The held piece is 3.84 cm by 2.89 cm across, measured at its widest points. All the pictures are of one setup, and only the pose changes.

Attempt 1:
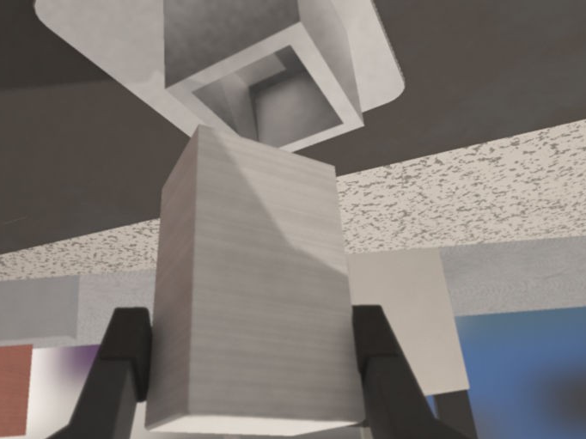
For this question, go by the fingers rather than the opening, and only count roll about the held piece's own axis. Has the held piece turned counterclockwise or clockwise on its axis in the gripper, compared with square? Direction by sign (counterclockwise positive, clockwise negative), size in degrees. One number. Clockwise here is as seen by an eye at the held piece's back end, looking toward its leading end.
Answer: -25
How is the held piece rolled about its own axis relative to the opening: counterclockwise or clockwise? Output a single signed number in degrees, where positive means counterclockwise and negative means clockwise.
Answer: 33
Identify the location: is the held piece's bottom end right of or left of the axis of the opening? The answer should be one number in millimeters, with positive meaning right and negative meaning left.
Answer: -9.4
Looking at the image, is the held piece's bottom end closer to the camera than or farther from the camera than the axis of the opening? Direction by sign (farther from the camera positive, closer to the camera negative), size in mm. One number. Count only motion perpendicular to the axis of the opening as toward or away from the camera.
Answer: -2.1
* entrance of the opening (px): [272, 109]
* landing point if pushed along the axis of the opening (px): [240, 108]

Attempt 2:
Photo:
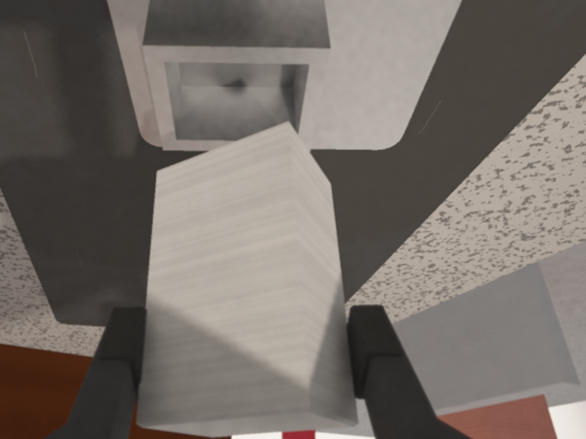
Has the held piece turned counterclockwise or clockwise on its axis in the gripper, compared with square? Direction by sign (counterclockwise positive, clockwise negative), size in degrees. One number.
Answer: 30
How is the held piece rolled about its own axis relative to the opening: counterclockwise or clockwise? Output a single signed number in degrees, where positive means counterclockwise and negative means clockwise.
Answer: 30
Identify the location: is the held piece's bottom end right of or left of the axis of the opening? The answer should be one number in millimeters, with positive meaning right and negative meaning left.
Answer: 2.8
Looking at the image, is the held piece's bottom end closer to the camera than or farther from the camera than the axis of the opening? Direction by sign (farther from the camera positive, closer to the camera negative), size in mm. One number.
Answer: 0.8
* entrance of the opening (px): [236, 105]
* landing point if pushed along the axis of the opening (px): [246, 107]

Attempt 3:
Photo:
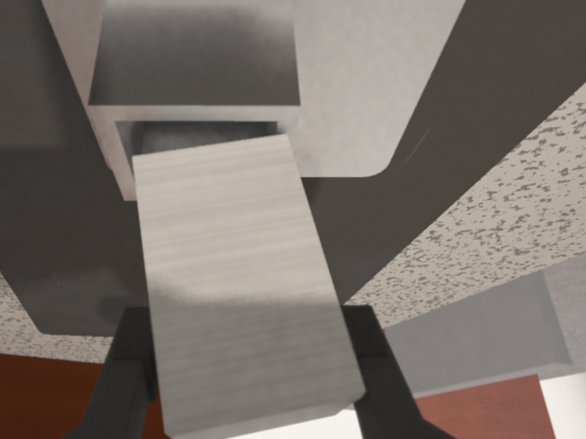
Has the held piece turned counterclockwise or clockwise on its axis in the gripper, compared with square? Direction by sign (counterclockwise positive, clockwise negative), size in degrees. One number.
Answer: 0
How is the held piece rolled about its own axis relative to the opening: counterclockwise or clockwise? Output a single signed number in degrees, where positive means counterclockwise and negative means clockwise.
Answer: 0
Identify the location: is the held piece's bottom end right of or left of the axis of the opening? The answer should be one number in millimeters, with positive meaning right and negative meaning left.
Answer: 3.5
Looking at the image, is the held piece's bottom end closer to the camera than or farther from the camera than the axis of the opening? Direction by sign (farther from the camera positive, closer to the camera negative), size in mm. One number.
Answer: 2.6
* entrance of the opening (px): [200, 159]
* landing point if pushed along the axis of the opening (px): [213, 166]

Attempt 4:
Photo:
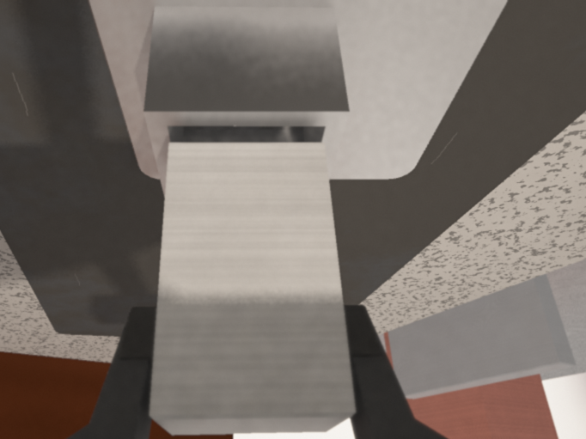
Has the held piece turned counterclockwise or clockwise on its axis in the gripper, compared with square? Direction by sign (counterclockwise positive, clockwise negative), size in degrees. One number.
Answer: 0
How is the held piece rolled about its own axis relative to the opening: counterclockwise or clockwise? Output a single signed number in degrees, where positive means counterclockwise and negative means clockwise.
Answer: 0
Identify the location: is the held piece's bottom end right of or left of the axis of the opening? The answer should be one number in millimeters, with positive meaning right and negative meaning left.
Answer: 0.0
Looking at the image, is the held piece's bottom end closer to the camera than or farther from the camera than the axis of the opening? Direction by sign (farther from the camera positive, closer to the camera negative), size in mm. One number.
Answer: 0.0
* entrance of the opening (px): [245, 163]
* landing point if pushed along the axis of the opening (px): [245, 163]

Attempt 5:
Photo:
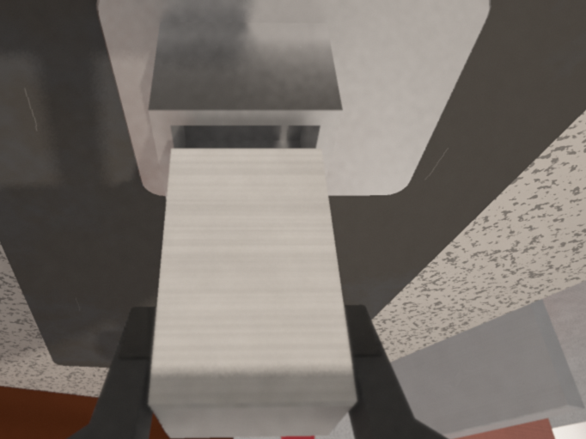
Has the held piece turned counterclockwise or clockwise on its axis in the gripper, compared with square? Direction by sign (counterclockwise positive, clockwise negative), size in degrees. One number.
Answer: 0
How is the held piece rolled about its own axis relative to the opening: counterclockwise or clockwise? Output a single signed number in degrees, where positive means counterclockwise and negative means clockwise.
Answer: 0
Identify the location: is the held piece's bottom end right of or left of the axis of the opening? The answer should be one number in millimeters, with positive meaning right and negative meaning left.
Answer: 0.1
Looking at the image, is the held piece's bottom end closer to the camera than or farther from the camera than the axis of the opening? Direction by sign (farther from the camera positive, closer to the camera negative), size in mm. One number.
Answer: -0.2
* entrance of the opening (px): [244, 164]
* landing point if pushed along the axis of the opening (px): [245, 164]

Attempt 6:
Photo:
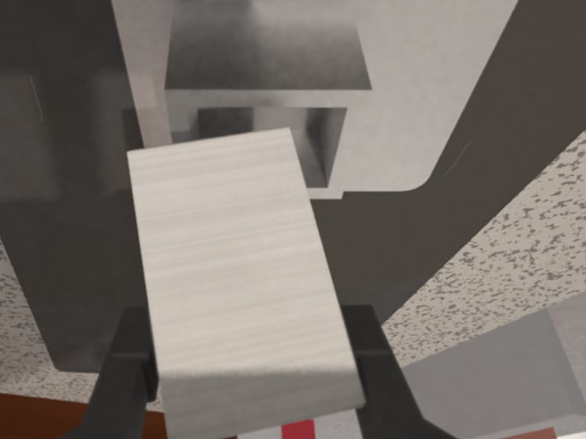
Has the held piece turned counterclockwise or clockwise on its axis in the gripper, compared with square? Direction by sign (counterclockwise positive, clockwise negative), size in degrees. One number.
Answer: -1
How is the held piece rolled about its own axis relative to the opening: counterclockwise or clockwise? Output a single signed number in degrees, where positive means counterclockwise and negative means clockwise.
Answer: 0
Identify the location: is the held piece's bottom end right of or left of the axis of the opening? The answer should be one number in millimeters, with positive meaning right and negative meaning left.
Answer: -14.5
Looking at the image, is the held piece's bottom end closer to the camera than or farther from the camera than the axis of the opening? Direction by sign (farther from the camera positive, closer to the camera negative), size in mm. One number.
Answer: -1.0
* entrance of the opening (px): [264, 151]
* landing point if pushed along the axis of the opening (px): [211, 149]

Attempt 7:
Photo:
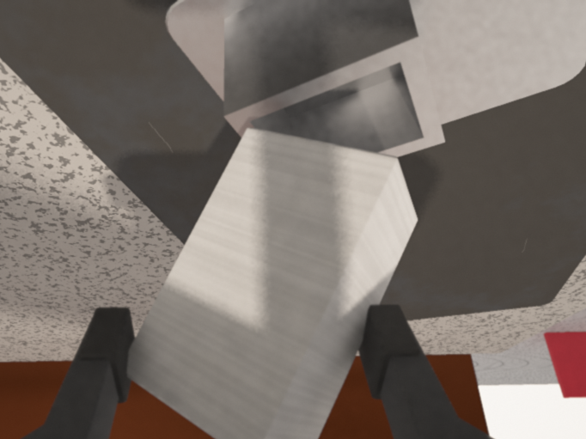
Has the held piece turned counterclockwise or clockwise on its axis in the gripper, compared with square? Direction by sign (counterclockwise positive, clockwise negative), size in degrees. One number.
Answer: 31
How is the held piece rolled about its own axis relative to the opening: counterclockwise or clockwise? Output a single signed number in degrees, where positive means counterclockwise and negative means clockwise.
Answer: -3
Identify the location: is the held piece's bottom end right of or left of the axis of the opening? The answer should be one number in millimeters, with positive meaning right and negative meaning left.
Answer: -2.5
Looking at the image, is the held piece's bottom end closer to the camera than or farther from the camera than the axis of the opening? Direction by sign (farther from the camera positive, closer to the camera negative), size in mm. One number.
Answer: -6.0
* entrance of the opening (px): [339, 129]
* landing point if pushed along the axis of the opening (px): [327, 116]

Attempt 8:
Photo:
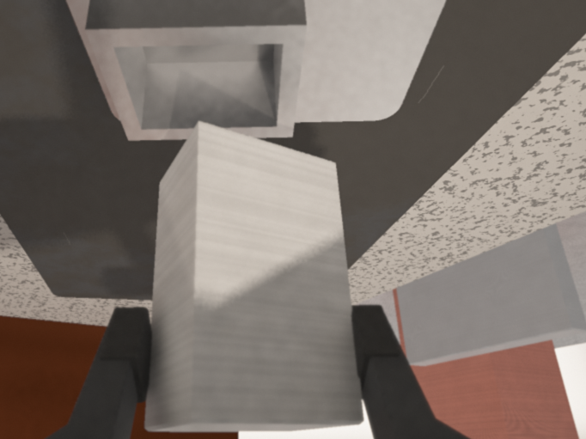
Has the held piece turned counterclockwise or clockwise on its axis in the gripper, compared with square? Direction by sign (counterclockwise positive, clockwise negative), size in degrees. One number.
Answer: -26
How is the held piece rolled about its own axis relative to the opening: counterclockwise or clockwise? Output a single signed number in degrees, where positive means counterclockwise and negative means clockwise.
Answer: -28
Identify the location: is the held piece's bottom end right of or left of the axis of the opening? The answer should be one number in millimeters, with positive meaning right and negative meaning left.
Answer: 10.9
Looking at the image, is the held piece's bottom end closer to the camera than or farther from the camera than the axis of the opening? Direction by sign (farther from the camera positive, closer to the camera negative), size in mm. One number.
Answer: 10.5
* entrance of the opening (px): [204, 91]
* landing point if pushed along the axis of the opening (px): [244, 118]
